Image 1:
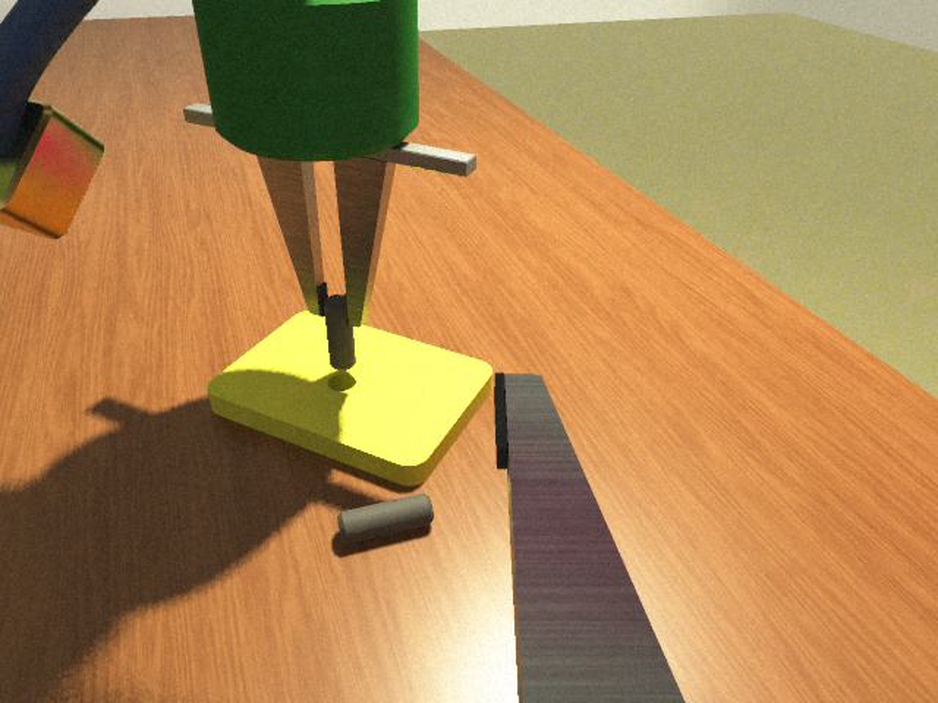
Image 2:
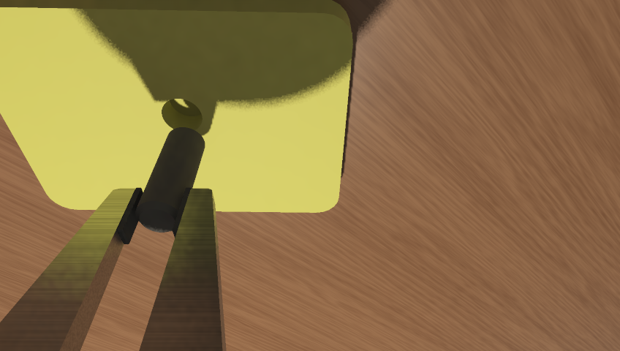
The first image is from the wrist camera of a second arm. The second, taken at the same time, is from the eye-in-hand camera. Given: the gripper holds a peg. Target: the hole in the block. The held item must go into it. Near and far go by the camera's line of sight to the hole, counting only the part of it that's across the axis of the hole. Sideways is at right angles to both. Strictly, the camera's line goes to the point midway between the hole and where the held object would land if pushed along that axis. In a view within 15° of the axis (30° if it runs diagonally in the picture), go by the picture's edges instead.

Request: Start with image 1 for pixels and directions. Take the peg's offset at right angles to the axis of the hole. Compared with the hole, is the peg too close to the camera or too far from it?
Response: Too far
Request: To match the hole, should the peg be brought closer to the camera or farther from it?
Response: Closer
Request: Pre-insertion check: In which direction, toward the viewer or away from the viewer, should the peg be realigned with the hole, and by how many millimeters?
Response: Toward the viewer, 6 mm
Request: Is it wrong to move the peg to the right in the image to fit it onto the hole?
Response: Yes
